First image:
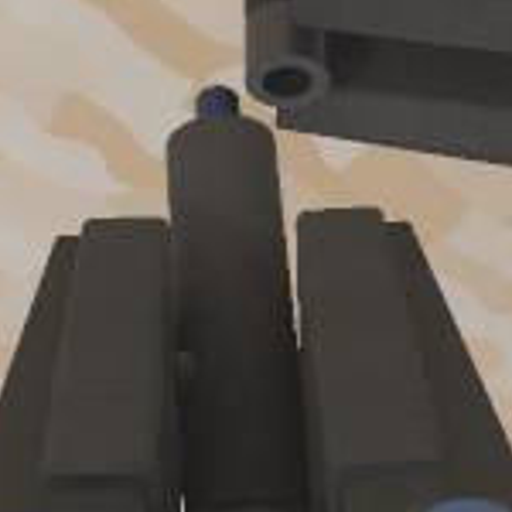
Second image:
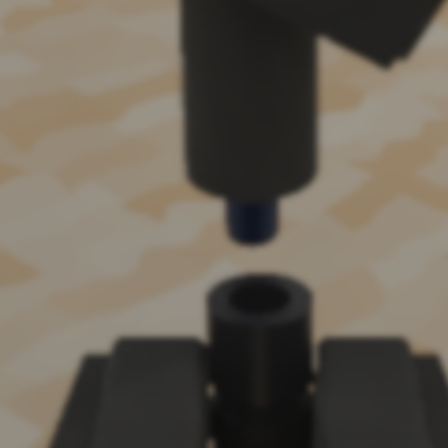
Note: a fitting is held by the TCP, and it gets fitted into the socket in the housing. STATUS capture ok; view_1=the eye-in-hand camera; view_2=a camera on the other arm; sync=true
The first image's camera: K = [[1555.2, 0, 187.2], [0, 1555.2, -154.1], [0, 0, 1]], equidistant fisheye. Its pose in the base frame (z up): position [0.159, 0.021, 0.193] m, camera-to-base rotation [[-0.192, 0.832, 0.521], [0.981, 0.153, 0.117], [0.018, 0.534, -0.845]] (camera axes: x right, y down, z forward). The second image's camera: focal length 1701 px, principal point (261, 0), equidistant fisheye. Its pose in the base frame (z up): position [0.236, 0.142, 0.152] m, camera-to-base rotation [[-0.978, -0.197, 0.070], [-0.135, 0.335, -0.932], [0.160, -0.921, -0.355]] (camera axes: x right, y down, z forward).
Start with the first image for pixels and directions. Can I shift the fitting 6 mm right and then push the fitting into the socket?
No. Tilt the fitting's back end 4° left, pivoting on its tip. Then make that move, and slide it straight in.
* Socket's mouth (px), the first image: (287, 82)
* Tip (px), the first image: (216, 98)
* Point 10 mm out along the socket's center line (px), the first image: (290, 180)
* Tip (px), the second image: (252, 234)
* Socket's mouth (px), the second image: (259, 298)
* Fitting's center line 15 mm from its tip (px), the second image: (249, 32)
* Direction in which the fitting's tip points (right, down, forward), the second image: [0.01, 0.92, 0.40]
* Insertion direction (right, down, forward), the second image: [0.02, 0.94, 0.34]
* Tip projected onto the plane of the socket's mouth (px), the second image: (252, 255)
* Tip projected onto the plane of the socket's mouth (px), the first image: (216, 82)
